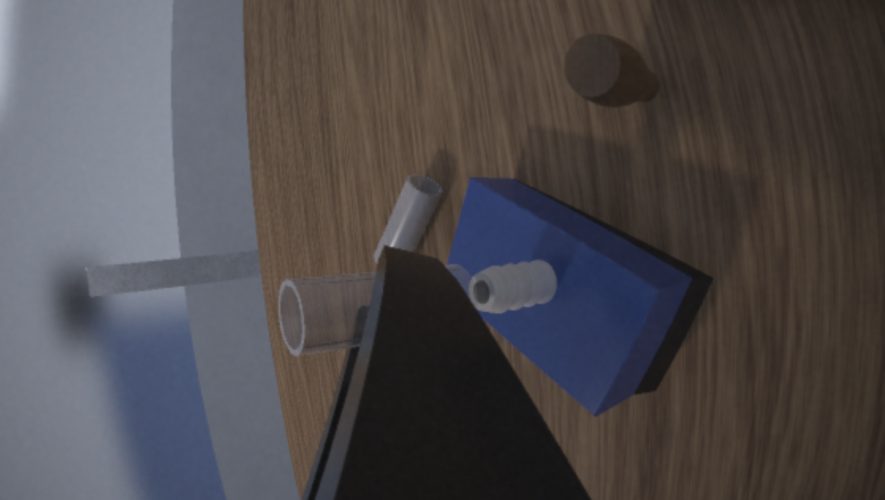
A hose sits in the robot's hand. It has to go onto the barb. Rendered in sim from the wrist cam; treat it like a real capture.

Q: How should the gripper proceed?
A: It's lined up and straight, so guide it straight on.
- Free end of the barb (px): (481, 292)
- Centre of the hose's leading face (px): (457, 295)
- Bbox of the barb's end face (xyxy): [468, 273, 494, 311]
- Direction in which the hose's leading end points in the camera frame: [0.85, -0.01, 0.53]
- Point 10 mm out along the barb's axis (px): (453, 296)
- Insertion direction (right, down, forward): [0.85, -0.01, 0.53]
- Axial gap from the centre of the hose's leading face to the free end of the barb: 8.7 mm
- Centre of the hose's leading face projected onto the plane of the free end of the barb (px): (481, 291)
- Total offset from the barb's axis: 0.2 mm
